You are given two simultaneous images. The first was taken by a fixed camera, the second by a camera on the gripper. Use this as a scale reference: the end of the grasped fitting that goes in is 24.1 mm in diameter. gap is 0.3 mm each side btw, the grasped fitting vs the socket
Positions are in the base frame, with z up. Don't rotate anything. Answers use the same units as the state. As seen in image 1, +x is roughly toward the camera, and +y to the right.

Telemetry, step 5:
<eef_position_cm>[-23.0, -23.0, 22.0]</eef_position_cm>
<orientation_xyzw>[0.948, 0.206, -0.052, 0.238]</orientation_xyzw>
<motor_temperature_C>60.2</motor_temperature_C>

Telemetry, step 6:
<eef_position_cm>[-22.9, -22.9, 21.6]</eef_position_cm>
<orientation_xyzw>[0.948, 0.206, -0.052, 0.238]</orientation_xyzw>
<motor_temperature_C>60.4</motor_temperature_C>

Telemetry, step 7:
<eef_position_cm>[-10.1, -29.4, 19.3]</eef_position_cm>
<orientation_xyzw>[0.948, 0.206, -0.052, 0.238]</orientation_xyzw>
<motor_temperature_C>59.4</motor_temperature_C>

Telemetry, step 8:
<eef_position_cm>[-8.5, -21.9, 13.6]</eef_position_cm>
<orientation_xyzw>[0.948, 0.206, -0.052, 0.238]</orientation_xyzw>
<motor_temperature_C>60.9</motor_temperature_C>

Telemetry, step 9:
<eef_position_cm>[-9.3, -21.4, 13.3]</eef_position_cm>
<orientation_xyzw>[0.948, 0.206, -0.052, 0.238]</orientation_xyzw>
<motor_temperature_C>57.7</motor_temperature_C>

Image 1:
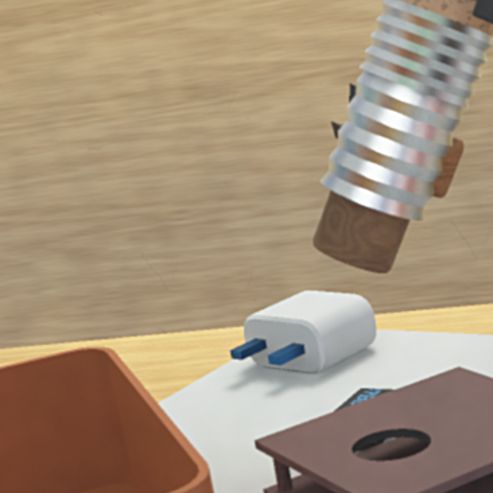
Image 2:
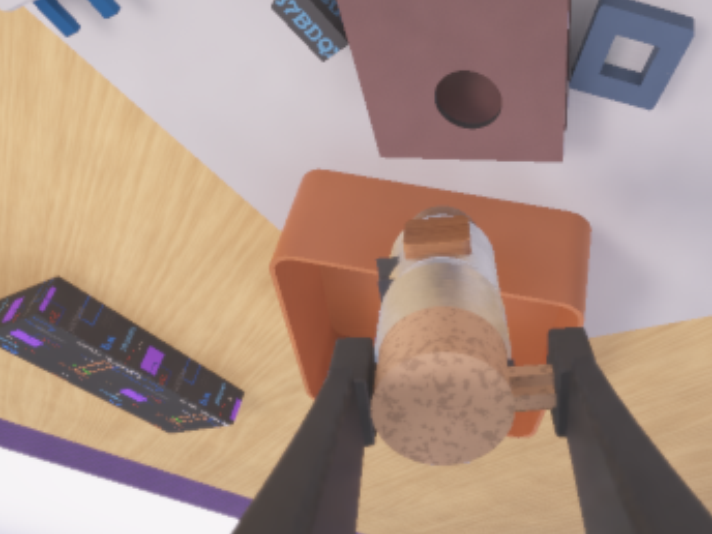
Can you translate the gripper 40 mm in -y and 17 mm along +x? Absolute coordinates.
[-7.6, -25.4, 13.3]
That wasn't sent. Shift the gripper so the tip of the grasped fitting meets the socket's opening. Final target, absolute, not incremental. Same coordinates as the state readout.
[-9.6, -20.9, 7.3]
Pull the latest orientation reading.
[0.948, 0.206, -0.052, 0.238]
